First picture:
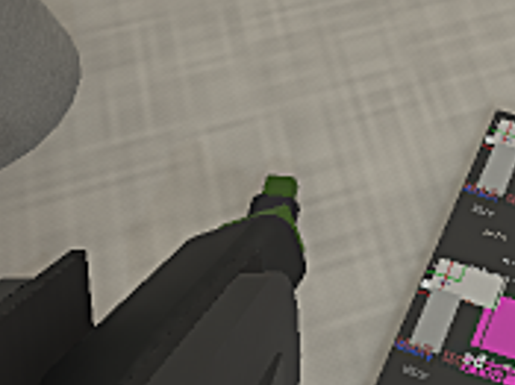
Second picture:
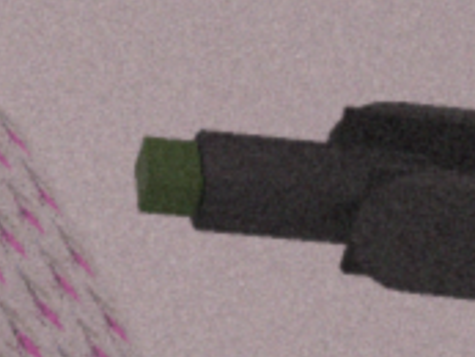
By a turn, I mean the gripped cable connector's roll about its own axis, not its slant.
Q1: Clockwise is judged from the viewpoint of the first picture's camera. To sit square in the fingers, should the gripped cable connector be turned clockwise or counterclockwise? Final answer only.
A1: clockwise
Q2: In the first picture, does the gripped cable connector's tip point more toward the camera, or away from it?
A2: away
